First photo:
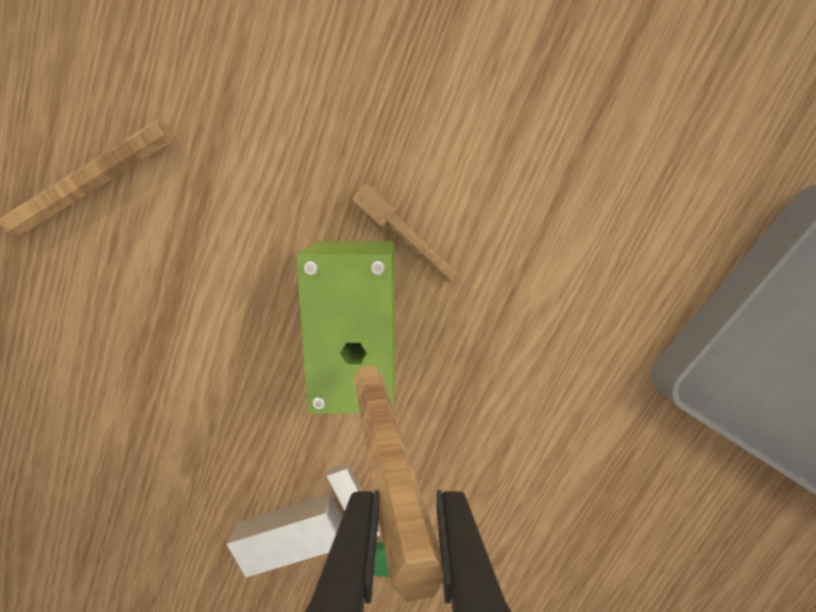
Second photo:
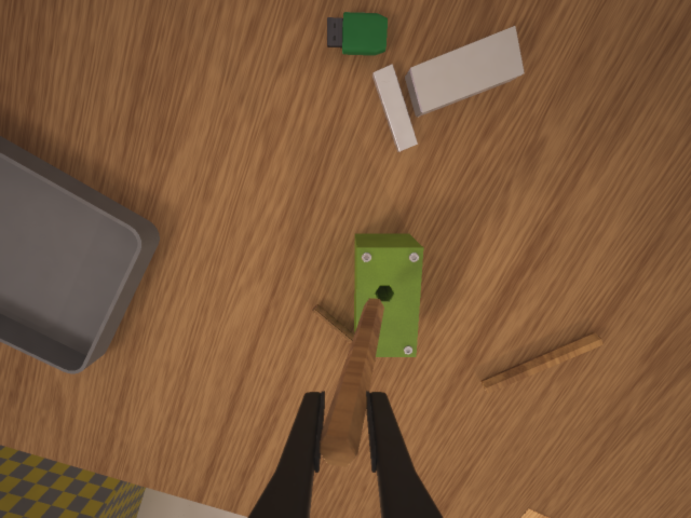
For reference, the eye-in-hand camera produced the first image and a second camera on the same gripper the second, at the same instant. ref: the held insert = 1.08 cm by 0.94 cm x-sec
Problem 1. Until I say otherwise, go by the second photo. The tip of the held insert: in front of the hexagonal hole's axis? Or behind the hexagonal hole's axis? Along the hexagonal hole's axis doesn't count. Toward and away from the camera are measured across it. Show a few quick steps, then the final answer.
The second photo: tip at [374, 306], hexagonal hole at [384, 293]
The first photo: tip at [368, 377], hexagonal hole at [353, 354]
Let g be the gap along the axis, d the offset away from the second photo's camera, and s the offset to the right in the second photo
s ≈ -7.4 mm
In the second photo it looks 4.7 mm out along the axis: 0.39 g + 0.92 d + 0.05 s = 4.7
In the first photo it looks 6.6 mm out along the axis: 0.39 g - 0.76 d + 0.52 s = 6.6
Solving: g = 20.6 mm, d = -3.2 mm
=> In front

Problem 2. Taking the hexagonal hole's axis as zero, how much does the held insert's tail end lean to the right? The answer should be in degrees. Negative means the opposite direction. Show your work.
Tip at [374, 306]
50 mm back along its center line: [360, 360]
If it were straight, that would be at [386, 361]
The difference has a component of 24.7 px to the left
At about 2.65 px/mm, that's 24.7 / 2.65 = 9.3 mm
Its tail end leans asin(9.3 / 50) = 11° that way, so its tip points to the right
=> -11
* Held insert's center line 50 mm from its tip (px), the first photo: [387, 452]
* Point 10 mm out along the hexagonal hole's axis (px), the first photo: [350, 363]
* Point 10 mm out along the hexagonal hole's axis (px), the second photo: [386, 300]
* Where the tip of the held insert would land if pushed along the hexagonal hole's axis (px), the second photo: [371, 291]
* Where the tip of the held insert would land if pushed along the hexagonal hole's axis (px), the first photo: [372, 356]

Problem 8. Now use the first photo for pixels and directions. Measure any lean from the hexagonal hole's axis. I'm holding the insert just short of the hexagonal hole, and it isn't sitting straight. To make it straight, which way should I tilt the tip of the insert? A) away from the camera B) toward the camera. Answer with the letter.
B

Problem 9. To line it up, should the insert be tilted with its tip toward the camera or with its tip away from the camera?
Tilt it 3° with its tip toward the camera.
